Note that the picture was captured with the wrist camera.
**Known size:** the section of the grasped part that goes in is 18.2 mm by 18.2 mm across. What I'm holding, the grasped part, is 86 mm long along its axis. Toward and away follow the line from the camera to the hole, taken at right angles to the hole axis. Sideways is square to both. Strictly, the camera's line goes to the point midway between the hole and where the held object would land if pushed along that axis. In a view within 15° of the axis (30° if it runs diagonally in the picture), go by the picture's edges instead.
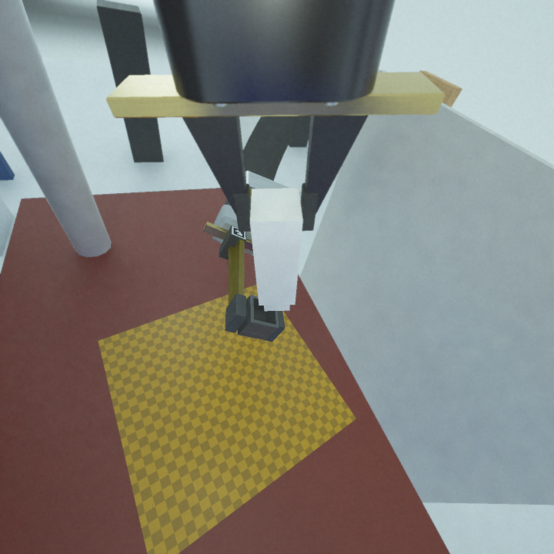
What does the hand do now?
Swing the grasped part's rear end 23.5 degrees down in the image and 22.3 degrees away from the camera, pivoting on its tip. Turn it 2.6 degrees counterclockwise, as seen from its rear end. Move the grasped part 1 mm up in the image. Then push it straight in.
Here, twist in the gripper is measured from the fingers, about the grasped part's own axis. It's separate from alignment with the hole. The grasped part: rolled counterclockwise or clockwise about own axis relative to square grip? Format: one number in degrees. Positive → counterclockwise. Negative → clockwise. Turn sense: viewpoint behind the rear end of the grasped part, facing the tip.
1.0
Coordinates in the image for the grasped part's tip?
x=276, y=300
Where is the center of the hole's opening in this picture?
x=264, y=311
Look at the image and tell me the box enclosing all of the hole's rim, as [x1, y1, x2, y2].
[253, 297, 276, 324]
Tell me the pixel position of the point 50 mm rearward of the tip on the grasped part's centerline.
x=276, y=254
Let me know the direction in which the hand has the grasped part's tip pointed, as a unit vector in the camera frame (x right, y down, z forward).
[0.01, 0.61, 0.79]
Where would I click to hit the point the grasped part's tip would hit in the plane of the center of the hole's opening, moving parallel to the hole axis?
x=265, y=311
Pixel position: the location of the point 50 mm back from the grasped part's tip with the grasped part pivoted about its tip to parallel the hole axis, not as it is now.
x=318, y=260
